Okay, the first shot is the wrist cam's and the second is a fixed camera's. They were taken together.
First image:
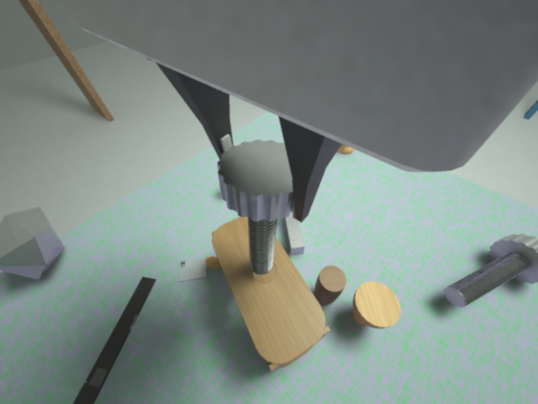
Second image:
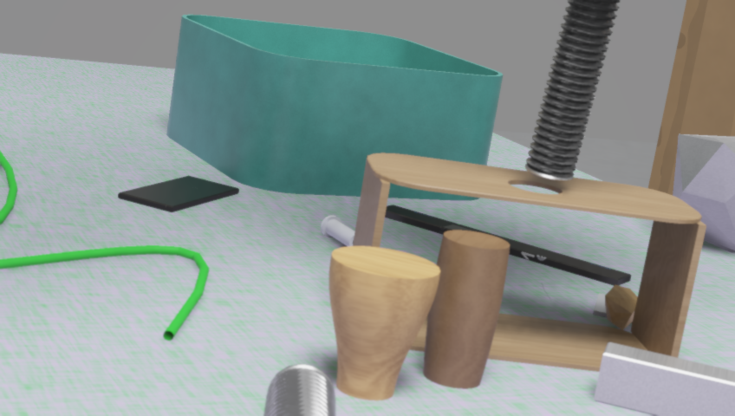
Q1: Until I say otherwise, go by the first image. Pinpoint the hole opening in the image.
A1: (265, 271)
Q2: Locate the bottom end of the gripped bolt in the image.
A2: (261, 264)
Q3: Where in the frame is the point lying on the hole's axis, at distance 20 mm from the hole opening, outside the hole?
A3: (263, 261)
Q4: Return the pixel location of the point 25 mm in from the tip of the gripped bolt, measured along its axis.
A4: (261, 249)
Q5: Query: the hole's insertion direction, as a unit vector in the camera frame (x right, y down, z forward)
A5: [0.04, 0.62, 0.78]
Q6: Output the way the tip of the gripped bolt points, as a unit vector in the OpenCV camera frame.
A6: [-0.04, 0.69, 0.72]
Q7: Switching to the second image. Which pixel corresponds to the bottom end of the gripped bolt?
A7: (548, 173)
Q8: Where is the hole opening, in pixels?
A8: (535, 186)
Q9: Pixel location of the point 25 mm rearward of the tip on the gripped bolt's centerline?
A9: (564, 112)
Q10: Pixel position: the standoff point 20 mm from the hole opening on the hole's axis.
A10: (544, 136)
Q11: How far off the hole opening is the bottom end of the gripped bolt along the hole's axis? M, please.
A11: 0.006 m
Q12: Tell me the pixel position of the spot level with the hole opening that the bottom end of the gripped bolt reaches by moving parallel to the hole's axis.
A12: (545, 187)
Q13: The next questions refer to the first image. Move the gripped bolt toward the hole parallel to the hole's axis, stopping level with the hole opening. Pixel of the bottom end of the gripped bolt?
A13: (261, 267)
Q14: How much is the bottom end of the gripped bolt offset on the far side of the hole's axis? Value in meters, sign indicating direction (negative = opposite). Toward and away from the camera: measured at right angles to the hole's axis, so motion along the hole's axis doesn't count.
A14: 0.004
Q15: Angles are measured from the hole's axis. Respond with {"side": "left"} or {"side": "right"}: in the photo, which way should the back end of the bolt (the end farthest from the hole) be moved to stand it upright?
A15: {"side": "left"}
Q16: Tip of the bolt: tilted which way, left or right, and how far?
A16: 6° to the left
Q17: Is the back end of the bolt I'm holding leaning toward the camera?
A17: No.
